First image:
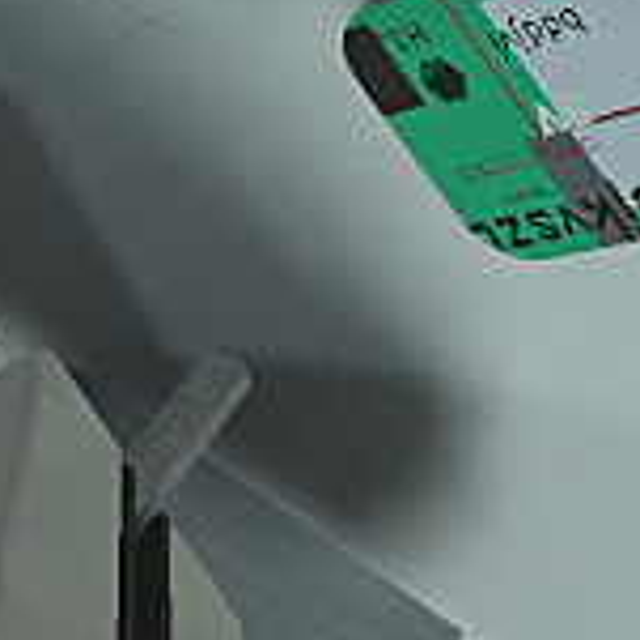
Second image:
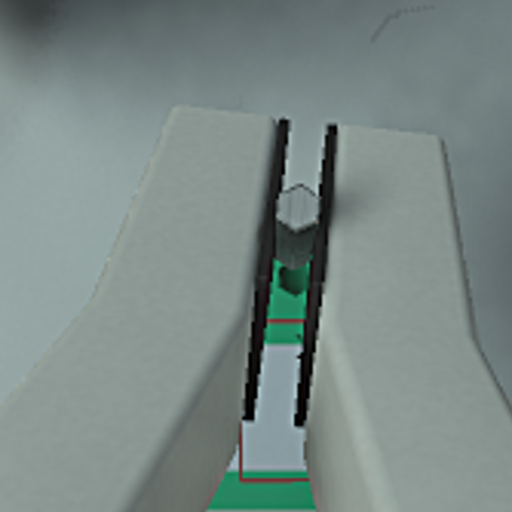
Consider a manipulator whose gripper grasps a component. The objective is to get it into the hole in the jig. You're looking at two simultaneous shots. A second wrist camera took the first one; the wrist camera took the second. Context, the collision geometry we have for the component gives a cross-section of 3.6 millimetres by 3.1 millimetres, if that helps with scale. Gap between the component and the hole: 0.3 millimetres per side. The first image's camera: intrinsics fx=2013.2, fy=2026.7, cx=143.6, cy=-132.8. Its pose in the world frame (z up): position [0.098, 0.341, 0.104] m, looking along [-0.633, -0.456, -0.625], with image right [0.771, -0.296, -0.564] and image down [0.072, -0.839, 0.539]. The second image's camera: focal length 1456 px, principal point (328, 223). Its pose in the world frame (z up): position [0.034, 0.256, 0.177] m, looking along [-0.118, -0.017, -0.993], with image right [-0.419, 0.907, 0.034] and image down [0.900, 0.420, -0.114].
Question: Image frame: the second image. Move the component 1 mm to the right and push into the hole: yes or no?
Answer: No. Turn the component 6.7 degrees anticlockwise, as seen from its back end. Then make that move, and slide it straight in.
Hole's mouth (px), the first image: (442, 80)
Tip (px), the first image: (230, 367)
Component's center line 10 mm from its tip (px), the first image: (144, 478)
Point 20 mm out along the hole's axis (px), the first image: (305, 258)
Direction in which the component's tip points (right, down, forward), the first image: [0.56, -0.54, 0.63]
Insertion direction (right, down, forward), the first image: [0.56, -0.54, 0.63]
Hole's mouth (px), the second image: (295, 277)
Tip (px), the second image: (293, 252)
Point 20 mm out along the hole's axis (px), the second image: (298, 262)
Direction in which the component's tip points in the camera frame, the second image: [-0.03, 0.11, 0.99]
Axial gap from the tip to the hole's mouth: 30 mm
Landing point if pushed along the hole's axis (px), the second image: (290, 276)
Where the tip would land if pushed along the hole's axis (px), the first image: (445, 87)
